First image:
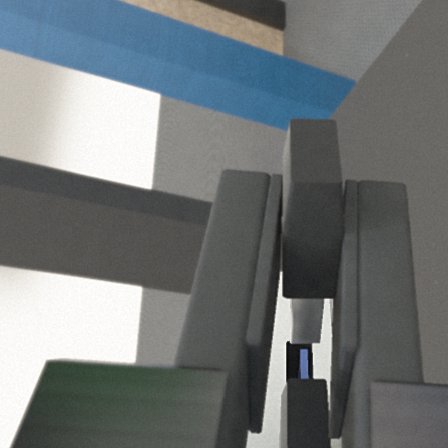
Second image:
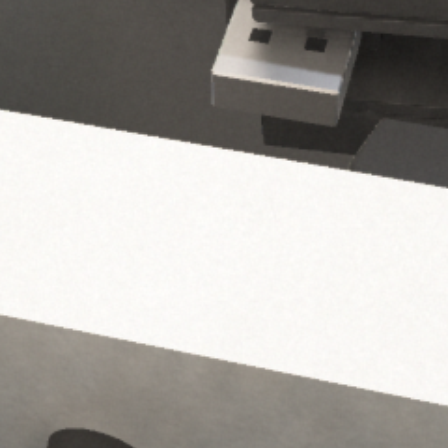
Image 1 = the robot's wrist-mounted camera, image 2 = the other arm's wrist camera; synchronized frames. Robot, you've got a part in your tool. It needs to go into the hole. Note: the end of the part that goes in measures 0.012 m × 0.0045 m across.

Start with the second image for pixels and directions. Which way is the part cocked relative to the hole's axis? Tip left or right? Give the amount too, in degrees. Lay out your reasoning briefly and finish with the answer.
Tip at [273, 100]
10 mm back along its center line: [297, 28]
If it were straight, that would be at [297, 29]
The difference has a component of 0.2 px left
At about 10.35 px/mm, that's 0.2 / 10.35 = 0.0 mm
Its tail end leans asin(0.0 / 10) = 0° that way
So: 0 degrees
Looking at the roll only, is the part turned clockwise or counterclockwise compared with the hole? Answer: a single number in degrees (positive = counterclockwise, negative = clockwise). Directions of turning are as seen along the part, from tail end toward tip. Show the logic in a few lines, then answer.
Across its tip, its midline runs from [210, 90] to [337, 111]
Matched to the hole, that would run from [210, 90] to [337, 111]
So it's rolled about 0°
So: 0
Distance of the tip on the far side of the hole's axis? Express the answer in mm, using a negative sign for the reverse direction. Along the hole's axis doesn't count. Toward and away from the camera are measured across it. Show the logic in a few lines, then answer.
The second image: tip at [273, 100], hole at [166, 272]
The first image: tip at [303, 312], hole at [299, 368]
Let g be the gap along the axis, d the offset away from the second image's camera, and s the offset to the right in the second image
s ≈ 4.0 mm
In the second image it looks 18.2 mm out along the axis: 0.81 g - 0.58 d + 0.01 s = 18.2
In the first image it looks 0.1 mm across the axis (right is positive): 0.95 d + 0.32 s = 0.1
Solving: g = 21.5 mm, d = -1.2 mm
So: -1.2
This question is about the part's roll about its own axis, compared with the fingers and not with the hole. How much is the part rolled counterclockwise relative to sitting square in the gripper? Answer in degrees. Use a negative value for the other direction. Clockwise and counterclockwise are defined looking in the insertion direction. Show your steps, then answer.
Across its tip, its midline runs from [210, 90] to [337, 111]
Square in the fingers, that would run from [211, 94] to [337, 107]
So it's rolled about 5° counterclockwise
So: 5
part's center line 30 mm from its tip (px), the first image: [314, 154]
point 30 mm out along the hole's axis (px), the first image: [307, 254]
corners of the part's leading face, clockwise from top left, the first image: [289, 283], [317, 283], [320, 344], [289, 344]
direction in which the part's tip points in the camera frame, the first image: [-0.06, 0.69, 0.72]
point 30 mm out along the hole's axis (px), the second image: [251, 34]
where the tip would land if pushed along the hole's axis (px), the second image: [214, 279]
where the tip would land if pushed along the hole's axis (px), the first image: [298, 388]
